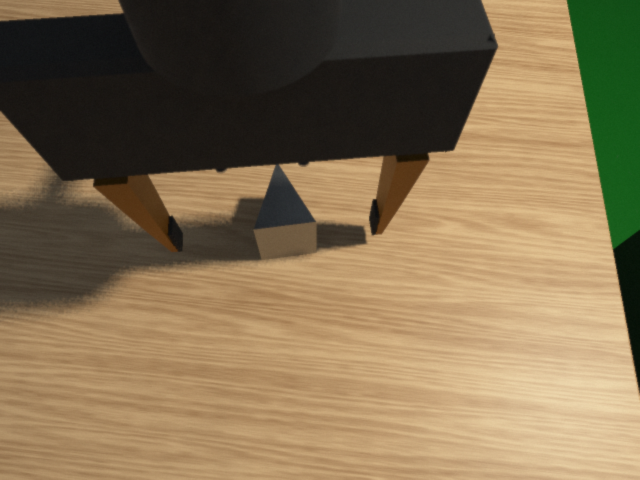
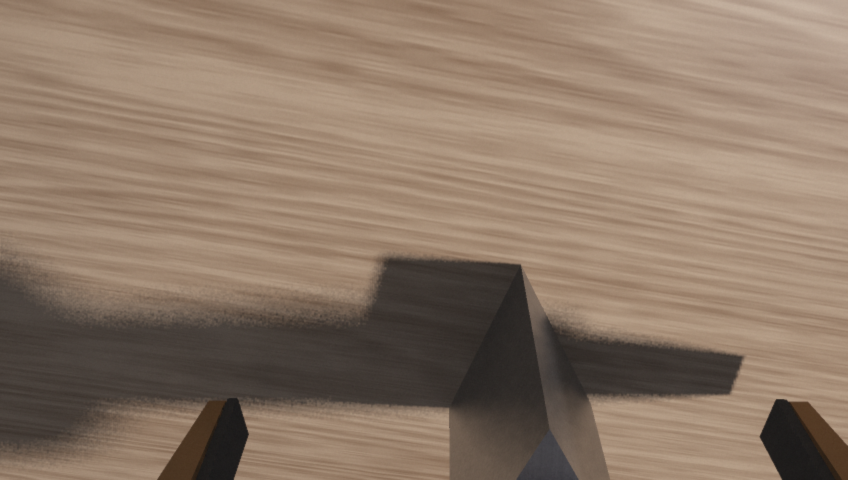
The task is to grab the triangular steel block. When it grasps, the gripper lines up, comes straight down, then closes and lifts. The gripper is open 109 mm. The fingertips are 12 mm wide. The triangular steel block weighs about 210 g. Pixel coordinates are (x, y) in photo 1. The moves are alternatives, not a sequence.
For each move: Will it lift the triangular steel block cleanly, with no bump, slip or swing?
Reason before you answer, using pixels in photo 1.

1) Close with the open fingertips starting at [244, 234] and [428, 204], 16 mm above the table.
Way in: clear.
The fingers overlap it by 23 mm from their tips.
Width at the pads: 30 mm
Once gripped, the pads press on it head-on.
Weight: about 210 g
Center of mass: [284, 220], 2 mm horizontally from the middle of where it's gripped
The pads can hold that.
Answer: Yes

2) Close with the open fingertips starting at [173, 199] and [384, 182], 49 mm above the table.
Way in: clear.
Between the pads: nothing. They close 10 mm short of it.
Answer: No

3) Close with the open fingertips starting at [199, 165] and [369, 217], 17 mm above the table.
Way in: clear.
The fingers overlap it by 22 mm from their tips.
Width at the pads: 11 mm
Once gripped, the pads press on it about 20° from head-on.
Weight: about 210 g
Center of mass: [284, 220], 21 mm horizontally from the middle of where it's gripped
The pads can hold that.
Answer: Yes
